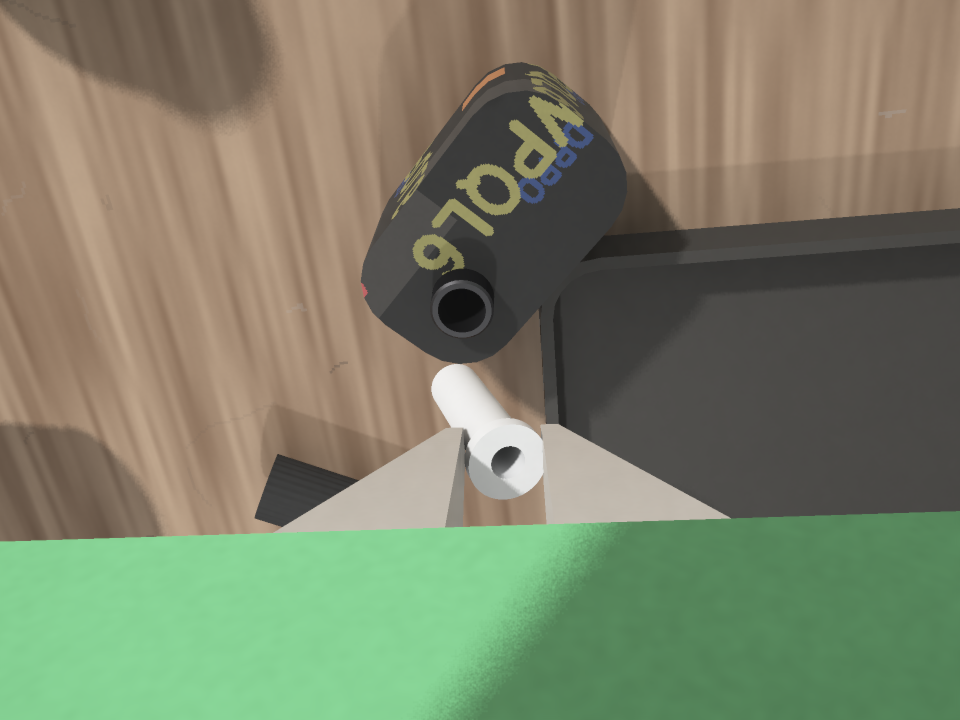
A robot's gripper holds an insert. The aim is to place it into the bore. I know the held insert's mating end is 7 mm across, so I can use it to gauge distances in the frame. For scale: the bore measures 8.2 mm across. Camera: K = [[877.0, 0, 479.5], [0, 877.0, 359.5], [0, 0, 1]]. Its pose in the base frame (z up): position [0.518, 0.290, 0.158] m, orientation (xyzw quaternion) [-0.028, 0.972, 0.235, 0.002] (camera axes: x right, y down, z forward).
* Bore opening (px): (461, 310)
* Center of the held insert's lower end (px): (455, 387)
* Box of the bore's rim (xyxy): [437, 288, 485, 332]
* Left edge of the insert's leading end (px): (431, 387)
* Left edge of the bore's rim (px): (437, 308)
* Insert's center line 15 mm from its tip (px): (482, 426)
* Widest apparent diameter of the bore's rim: 48 px
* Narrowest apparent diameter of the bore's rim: 44 px
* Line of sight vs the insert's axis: 24°
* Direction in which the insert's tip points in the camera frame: [-0.26, -0.30, 0.92]
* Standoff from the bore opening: 26.3 mm
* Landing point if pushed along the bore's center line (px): (461, 312)
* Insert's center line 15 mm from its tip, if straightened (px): (450, 444)
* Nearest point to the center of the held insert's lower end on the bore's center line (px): (455, 385)
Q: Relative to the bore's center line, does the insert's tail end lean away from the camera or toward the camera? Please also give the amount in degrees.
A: 10° toward
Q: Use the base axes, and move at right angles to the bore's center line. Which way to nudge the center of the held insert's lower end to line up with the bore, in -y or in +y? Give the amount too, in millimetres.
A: 0.2 mm -y
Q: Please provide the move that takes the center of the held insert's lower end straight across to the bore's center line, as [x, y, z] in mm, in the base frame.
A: [0.0, -0.2, 0.0]
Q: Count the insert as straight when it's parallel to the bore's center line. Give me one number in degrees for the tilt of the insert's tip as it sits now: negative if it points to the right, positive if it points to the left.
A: +15°
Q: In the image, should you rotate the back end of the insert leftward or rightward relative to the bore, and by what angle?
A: Leftward, 15°
